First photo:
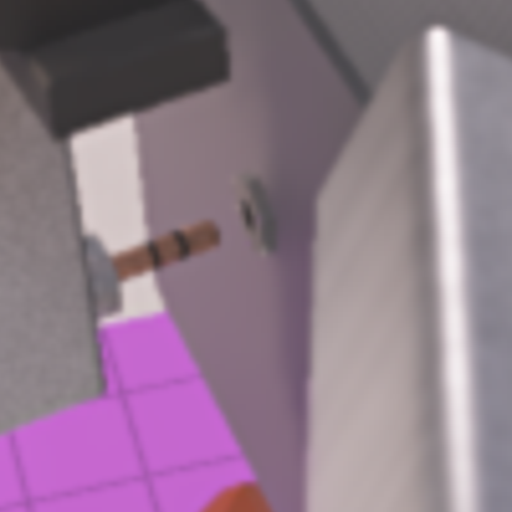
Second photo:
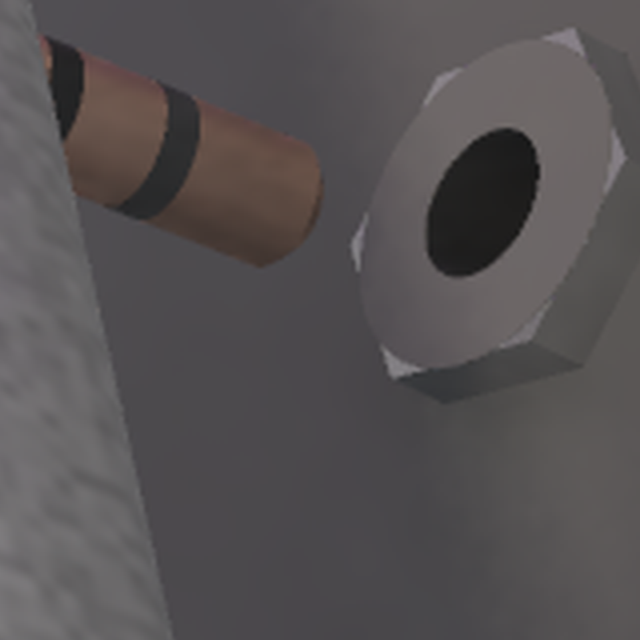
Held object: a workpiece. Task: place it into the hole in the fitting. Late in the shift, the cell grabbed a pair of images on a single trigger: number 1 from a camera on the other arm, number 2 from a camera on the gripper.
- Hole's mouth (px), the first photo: [248, 215]
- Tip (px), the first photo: [216, 231]
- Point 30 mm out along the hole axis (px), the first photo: [5, 287]
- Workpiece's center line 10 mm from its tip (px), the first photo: [137, 260]
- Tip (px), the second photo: [295, 210]
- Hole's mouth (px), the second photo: [482, 203]
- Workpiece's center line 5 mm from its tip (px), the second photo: [134, 145]
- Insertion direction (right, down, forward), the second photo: [0.85, 0.41, 0.32]
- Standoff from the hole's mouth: 4.8 mm
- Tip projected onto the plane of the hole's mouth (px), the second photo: [435, 280]
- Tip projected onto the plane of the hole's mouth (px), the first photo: [254, 220]

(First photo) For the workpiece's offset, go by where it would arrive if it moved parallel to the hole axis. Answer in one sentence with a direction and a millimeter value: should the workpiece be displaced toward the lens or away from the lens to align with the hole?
It should be displaced 2.3 mm away from the lens.

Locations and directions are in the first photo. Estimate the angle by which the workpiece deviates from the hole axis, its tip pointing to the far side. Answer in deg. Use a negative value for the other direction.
3

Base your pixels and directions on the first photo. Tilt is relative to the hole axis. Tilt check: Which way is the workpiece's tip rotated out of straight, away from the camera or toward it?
The tip is rotated 3° away from the camera.

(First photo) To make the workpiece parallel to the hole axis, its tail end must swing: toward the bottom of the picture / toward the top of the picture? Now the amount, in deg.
Up, 4°

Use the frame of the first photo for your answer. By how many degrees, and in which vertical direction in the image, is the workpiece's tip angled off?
4° up
